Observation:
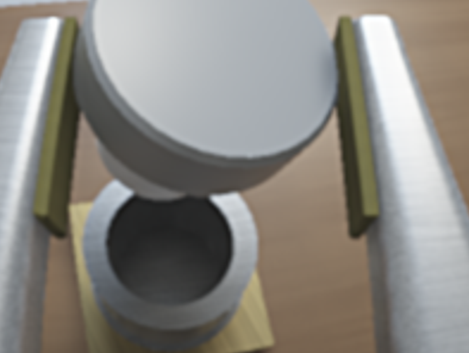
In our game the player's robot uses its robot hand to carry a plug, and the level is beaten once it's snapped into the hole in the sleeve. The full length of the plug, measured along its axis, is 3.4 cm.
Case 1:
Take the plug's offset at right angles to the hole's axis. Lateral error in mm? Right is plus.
-3.2 mm

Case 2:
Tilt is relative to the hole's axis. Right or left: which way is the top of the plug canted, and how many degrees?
Right, 15 degrees

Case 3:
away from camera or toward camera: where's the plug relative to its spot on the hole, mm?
away from camera, 12.8 mm

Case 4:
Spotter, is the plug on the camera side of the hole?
No
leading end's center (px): (156, 141)
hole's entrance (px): (170, 242)
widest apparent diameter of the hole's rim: 130 px
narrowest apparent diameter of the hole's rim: 122 px
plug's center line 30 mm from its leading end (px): (212, 52)
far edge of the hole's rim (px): (171, 183)
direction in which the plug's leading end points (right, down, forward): [-0.38, 0.56, 0.73]
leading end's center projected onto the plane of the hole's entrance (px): (156, 185)
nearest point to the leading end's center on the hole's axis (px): (172, 208)
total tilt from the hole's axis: 15°
